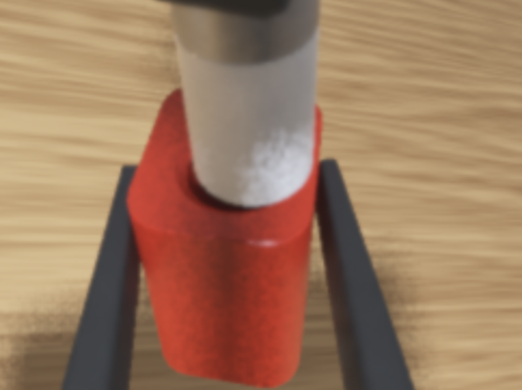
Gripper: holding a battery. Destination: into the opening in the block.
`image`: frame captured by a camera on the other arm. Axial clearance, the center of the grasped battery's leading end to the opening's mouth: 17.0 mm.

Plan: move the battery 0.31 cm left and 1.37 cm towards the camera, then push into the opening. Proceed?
No. That move goes the wrong way. Shift the battery 0.31 cm left and 1.37 cm away from the camera. Then guide it straight in.
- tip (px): (252, 159)
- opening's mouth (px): (235, 165)
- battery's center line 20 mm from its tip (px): (248, 61)
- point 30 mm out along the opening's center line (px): (229, 38)
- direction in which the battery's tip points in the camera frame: [0.07, 0.70, 0.71]
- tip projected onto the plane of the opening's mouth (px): (254, 224)
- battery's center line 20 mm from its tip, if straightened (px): (251, 59)
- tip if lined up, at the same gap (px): (232, 99)
